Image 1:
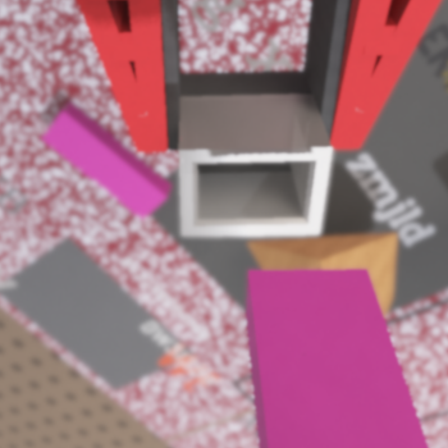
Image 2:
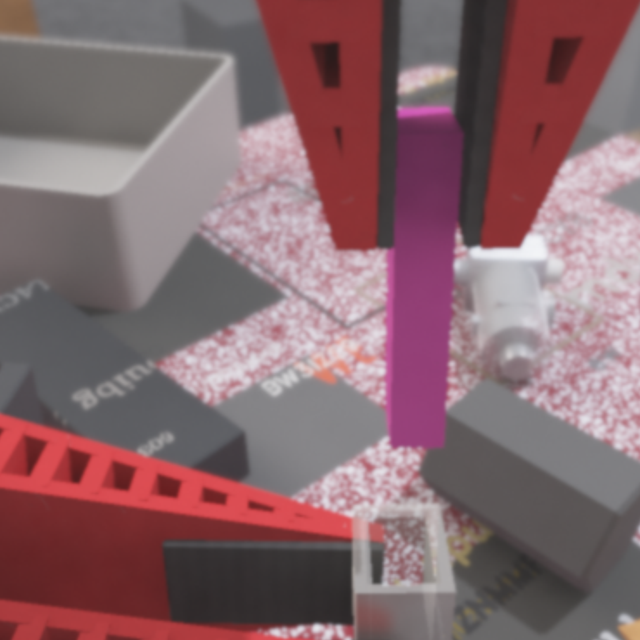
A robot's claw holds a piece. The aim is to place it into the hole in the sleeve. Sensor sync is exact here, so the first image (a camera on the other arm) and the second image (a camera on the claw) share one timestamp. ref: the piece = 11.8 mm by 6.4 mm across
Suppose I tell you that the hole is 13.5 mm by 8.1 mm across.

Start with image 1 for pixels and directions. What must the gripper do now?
Move the piece 4 mm left and 2 mm toward the camera. Then guide it straight in.
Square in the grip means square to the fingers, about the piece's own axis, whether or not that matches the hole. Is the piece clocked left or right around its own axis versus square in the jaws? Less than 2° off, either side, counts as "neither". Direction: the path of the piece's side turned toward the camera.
neither
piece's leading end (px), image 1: (304, 293)
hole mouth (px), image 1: (252, 194)
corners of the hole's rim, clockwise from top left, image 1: (197, 166), (311, 164), (304, 220), (197, 222)
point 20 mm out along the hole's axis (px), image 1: (268, 305)
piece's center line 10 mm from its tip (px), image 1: (319, 367)
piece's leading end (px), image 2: (412, 421)
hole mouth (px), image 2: (400, 545)
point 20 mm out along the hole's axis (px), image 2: (403, 416)
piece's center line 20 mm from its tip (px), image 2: (418, 271)
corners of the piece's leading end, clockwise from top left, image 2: (384, 398), (433, 397), (443, 447), (389, 448)
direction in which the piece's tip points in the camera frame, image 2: [0.02, 0.84, 0.54]
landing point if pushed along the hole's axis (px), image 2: (409, 525)
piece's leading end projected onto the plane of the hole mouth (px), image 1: (284, 204)
